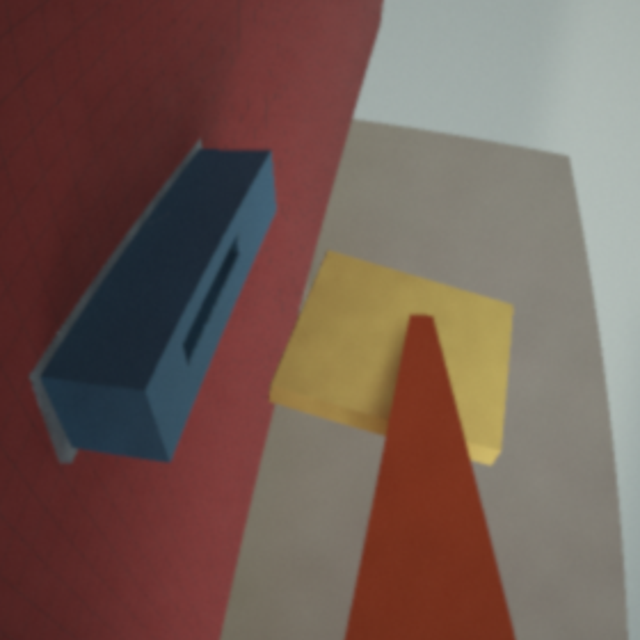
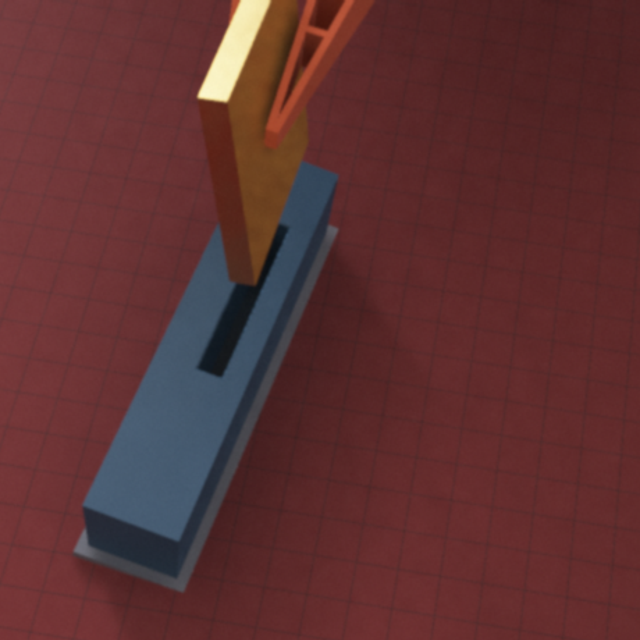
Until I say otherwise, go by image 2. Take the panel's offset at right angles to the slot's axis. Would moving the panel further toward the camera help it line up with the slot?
Yes
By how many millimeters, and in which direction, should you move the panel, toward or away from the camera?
8.6 mm toward the camera
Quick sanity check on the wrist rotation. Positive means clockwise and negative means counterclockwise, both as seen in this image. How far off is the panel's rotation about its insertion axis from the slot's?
-4.8°
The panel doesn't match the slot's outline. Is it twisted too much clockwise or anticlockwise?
anticlockwise
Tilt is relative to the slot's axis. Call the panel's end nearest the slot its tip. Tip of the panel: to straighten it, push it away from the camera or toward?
Away
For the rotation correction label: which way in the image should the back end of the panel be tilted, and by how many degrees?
Right, 10.8°
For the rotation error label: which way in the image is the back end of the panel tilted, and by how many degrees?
Left, 10.8°
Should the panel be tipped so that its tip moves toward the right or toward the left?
Its tip should move toward the left.
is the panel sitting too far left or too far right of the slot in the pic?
too far right
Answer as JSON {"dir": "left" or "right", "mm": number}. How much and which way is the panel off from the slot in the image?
{"dir": "right", "mm": 3.5}
